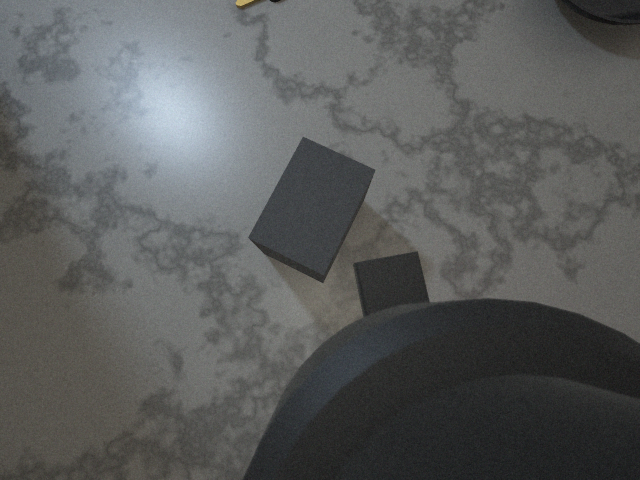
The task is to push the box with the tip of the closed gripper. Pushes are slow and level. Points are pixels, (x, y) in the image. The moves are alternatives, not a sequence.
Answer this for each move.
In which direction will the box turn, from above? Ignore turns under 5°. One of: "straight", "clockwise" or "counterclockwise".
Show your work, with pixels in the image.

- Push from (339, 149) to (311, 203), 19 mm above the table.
Center of mass: (314, 216)
Looking along the push, its line passes 8 mm right of the center of mass.
Pushing on the right turns it counterclockwise.
Answer: counterclockwise

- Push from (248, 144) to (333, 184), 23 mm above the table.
Center of mass: (314, 216)
Looking along the push, its line passes 30 mm left of the center of mass.
Pushing on the left turns it clockwise.
Answer: clockwise

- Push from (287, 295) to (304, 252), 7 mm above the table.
Center of mass: (314, 216)
Looking along the push, its line passes 1 mm right of the center of mass.
That leaves almost no lever to turn it.
Answer: straight
